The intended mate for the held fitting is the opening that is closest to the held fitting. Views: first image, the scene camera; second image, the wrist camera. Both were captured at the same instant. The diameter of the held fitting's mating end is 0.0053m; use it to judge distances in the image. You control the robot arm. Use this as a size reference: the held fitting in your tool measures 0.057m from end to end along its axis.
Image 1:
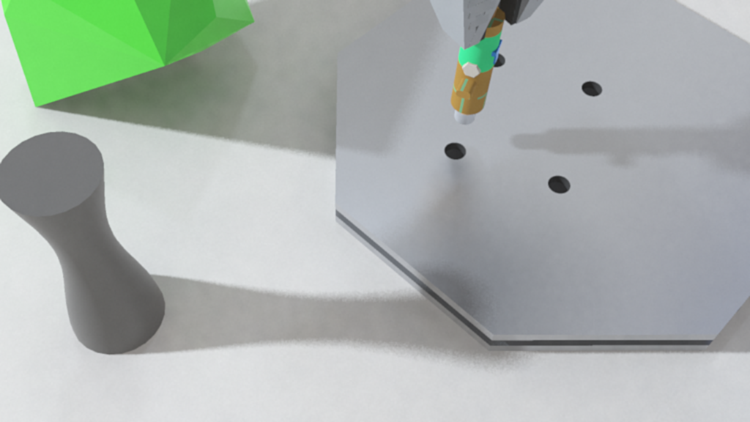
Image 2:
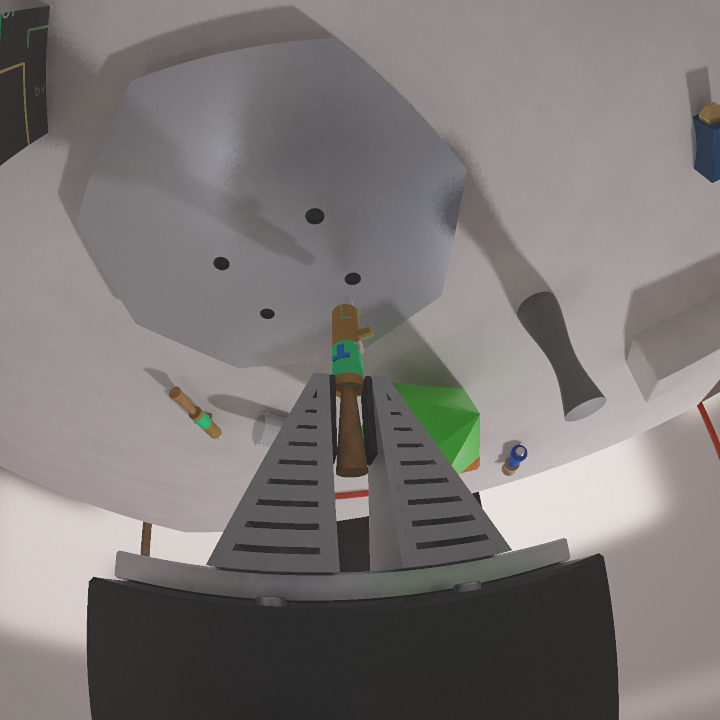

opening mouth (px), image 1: (455, 150)
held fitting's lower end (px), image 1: (464, 117)
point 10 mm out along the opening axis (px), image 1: (459, 126)
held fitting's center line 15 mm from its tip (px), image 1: (473, 75)
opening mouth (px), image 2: (352, 278)
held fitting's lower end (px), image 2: (344, 301)
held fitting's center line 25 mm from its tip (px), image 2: (347, 362)
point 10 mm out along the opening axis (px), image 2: (355, 298)
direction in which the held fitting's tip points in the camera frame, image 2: [-0.06, -0.80, 0.60]
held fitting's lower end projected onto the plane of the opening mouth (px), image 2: (343, 282)
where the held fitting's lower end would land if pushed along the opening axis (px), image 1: (460, 141)
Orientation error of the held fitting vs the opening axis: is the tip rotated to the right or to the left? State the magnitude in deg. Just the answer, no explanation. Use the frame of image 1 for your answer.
left, 1 degree
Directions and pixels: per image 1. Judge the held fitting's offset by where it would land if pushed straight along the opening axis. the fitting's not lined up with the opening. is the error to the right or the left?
to the right
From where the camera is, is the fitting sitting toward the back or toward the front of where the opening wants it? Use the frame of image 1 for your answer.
back
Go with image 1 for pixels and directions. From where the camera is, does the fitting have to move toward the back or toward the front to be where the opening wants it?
front
